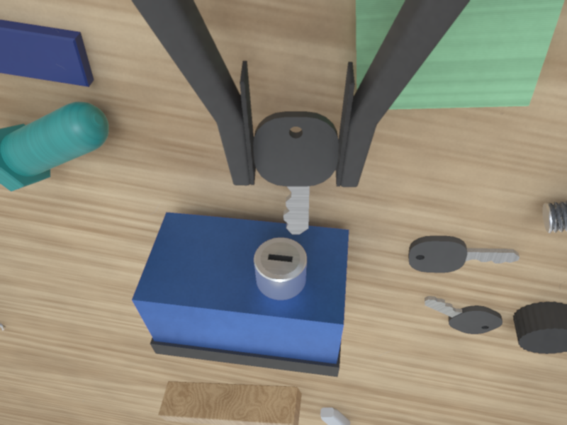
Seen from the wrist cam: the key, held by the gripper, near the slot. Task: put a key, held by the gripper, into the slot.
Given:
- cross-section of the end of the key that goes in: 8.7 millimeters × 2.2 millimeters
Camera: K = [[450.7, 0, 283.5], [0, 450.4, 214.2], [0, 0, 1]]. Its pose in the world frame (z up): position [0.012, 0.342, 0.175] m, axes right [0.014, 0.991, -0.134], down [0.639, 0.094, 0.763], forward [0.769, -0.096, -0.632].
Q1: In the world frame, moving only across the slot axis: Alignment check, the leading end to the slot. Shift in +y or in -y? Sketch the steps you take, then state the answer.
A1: Move right ≈ -5.8 mm, along [0.00, 0.99, -0.14]
Move away from the camera ≈ -3.9 mm, along [0.00, -0.14, -0.99]
y: -5.8 × 0.99 + -3.9 × -0.14 = -5.2 mm
Answer: -y
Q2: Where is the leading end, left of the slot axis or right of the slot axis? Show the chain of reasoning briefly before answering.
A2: Leading end at (295, 231), slot at (280, 258)
Gap along the axis ≈ 10.8 mm
Pushed straight in, it lands at (295, 249)
Its miss has a component of 15.5 px right
Scale that way ≈ 2.68 px/mm
Offset = 15.5 / 2.68 = 5.8 mm
Answer: Right
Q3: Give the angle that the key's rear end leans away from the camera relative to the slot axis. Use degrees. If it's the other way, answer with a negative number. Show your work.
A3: Leading end at (295, 231)
30 mm back along its center line: (295, 164)
If it were straight, that would be at (296, 172)
The difference has a component of 8.2 px away from the camera
At about 2.27 px/mm, that's 8.2 / 2.27 = 3.6 mm
Its rear end leans asin(3.6 / 30) = 7° that way, so its leading end points towards the camera
Answer: 7
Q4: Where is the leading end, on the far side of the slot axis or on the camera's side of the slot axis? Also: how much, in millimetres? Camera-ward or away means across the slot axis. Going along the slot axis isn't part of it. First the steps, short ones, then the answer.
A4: Leading end at (295, 231), slot at (280, 258)
Gap along the axis ≈ 10.8 mm
Pushed straight in, it lands at (295, 249)
Its miss has a component of 8.5 px away from the camera
Scale that way ≈ 2.21 px/mm
Offset = 8.5 / 2.21 = 3.8 mm
Answer: Far side, 3.8 mm
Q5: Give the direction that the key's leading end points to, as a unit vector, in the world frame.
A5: [0.99, 0.02, 0.12]
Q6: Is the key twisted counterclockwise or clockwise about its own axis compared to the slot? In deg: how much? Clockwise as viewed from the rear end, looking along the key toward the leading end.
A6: Counterclockwise, 6 degrees
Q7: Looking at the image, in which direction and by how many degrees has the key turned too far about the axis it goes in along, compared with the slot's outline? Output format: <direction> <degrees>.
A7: counterclockwise 6
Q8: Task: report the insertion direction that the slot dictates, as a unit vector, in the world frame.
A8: [1.00, 0.00, 0.00]
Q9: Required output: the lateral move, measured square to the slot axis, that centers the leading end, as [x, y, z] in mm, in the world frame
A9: [0.0, -5.2, 4.6]
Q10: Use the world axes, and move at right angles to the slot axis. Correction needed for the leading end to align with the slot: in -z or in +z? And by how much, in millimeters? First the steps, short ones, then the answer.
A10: Move right ≈ -5.8 mm, along [0.00, 0.99, -0.14]
Move away from the camera ≈ -3.9 mm, along [0.00, -0.14, -0.99]
z: -5.8 × -0.14 + -3.9 × -0.99 = 4.7 mm
Answer: +z, 4.7 mm
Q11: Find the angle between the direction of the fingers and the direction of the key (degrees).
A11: 11 degrees
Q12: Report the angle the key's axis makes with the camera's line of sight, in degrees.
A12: 44 degrees
